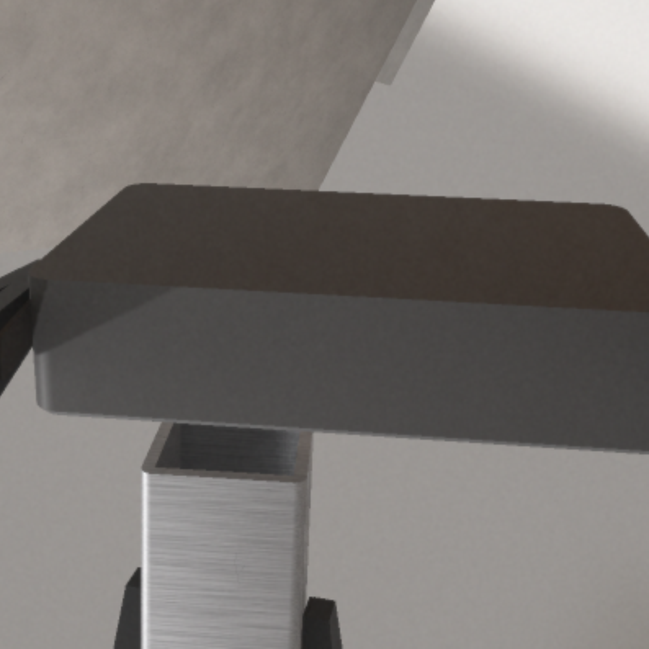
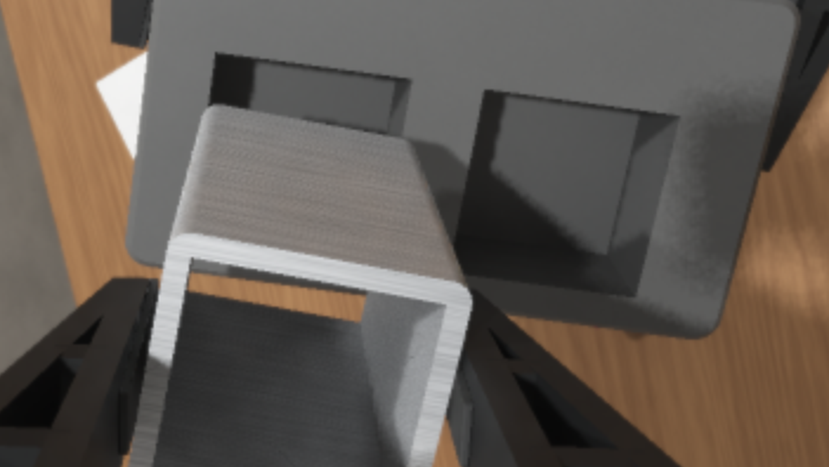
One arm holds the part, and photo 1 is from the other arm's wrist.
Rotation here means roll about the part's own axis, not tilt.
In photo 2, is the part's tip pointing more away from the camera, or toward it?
away

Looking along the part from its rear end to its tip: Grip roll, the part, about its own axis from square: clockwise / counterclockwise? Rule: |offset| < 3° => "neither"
clockwise
